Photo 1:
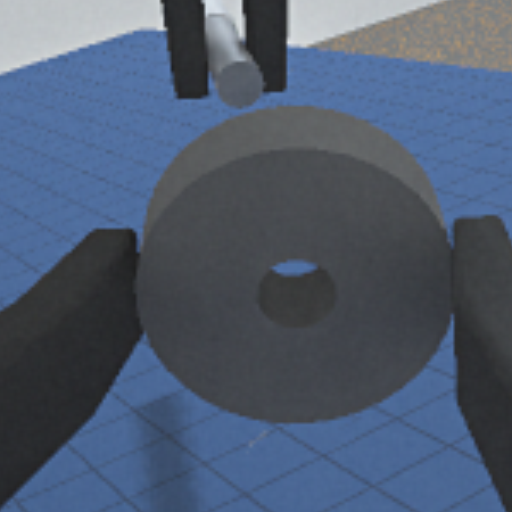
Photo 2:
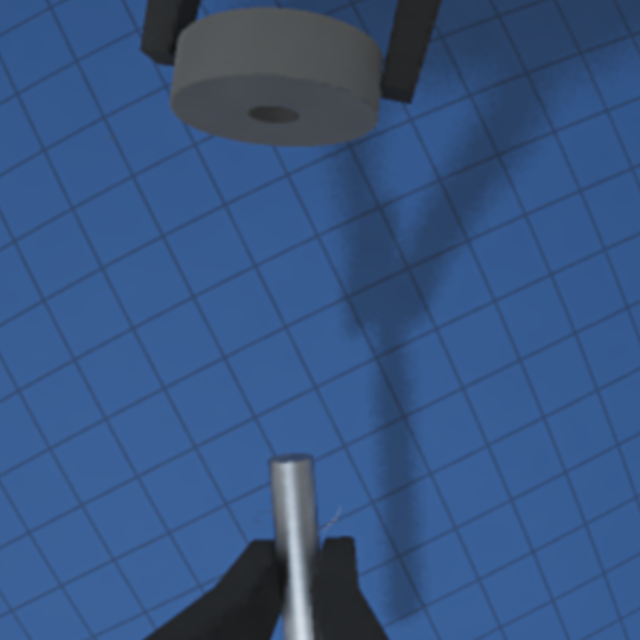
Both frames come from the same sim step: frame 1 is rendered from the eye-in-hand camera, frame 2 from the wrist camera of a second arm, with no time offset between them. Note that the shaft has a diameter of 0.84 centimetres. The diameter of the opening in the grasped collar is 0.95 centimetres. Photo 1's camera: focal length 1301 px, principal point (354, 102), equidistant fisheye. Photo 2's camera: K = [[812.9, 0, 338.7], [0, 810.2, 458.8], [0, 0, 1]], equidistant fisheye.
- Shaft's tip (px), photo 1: (240, 85)
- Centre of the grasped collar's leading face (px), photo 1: (293, 243)
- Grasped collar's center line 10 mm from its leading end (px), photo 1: (296, 283)
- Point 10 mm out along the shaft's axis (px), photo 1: (246, 98)
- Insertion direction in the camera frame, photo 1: [-0.19, -0.23, 0.95]
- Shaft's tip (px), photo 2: (290, 457)
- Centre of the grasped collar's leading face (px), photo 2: (273, 114)
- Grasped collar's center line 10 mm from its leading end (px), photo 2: (278, 66)
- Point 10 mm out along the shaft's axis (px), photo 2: (286, 403)
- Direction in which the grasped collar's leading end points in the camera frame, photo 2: [-0.07, 1.00, 0.06]
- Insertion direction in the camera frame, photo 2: [0.06, 0.98, 0.21]
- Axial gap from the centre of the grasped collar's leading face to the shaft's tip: 63.4 mm
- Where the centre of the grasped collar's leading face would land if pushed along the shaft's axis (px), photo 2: (296, 450)
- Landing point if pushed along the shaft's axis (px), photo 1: (240, 121)

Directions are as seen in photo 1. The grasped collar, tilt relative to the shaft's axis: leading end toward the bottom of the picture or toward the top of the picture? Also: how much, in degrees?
Up, 9 degrees

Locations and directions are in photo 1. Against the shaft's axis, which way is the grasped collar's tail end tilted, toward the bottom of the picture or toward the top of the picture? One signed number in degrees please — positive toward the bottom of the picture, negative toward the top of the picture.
9

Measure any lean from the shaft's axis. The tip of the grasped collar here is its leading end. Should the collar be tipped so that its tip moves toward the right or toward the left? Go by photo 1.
Its tip should move toward the left.

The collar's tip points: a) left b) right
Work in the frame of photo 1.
b

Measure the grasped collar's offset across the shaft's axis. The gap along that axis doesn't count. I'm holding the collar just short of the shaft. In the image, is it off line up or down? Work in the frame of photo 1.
down

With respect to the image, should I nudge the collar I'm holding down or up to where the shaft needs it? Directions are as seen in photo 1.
up

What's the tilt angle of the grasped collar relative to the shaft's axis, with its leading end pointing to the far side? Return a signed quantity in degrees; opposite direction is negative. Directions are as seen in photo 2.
-8

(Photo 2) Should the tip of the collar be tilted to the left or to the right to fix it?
The tip should be tilted to the right.

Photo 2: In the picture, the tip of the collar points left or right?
left
